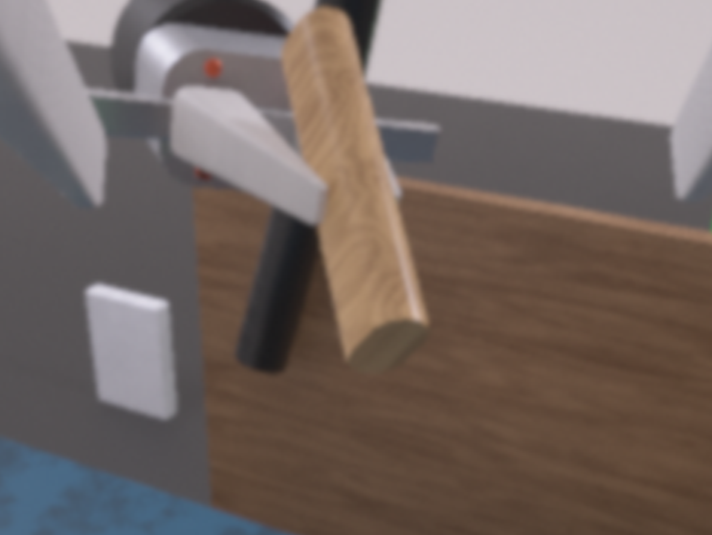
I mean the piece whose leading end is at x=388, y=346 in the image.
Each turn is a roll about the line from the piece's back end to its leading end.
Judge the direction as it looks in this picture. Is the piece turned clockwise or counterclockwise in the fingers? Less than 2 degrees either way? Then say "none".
Clockwise

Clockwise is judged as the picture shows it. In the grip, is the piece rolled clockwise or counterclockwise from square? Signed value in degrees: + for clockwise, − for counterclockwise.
14

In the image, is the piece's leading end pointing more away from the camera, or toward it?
Toward

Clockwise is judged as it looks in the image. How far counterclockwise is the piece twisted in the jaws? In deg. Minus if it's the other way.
-14
